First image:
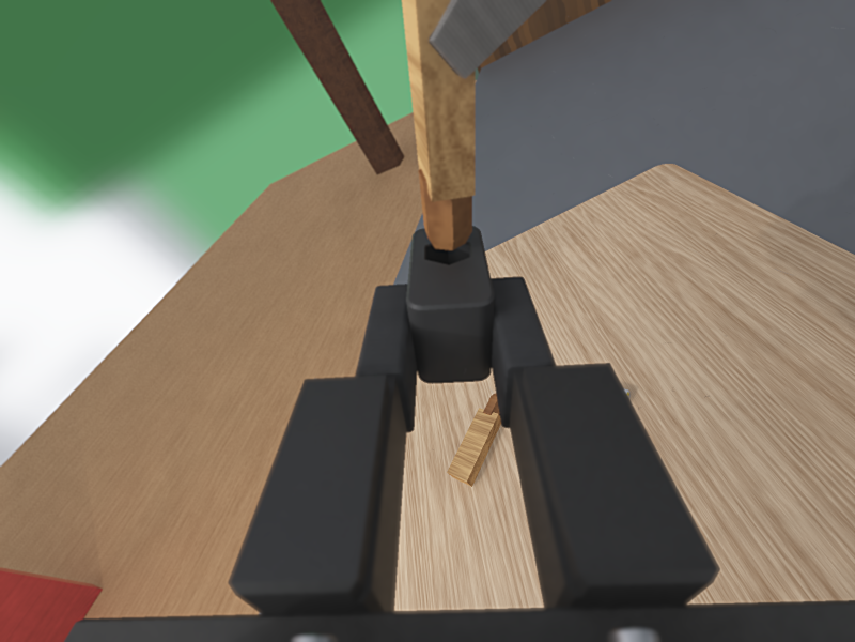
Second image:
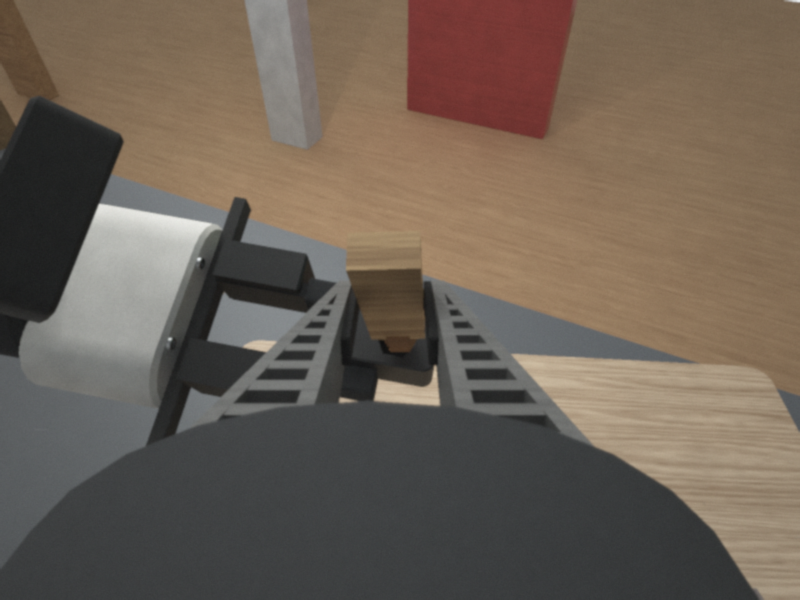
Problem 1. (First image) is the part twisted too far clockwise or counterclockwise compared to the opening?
counterclockwise
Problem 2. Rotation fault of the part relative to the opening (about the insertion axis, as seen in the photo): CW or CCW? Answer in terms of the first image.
CCW
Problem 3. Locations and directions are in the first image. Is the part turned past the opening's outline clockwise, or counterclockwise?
counterclockwise
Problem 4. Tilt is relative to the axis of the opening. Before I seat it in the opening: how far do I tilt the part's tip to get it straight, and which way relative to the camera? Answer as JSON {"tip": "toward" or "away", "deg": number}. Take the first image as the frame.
{"tip": "toward", "deg": 2}
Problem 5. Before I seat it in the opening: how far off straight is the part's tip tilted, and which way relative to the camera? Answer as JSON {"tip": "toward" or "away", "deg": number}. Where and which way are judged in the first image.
{"tip": "away", "deg": 2}
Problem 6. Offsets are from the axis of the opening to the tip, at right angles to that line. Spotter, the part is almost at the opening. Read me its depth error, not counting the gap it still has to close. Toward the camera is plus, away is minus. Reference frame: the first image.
-1.8 mm
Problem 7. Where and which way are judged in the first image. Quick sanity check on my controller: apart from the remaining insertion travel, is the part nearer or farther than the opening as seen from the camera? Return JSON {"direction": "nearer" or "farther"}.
{"direction": "farther"}
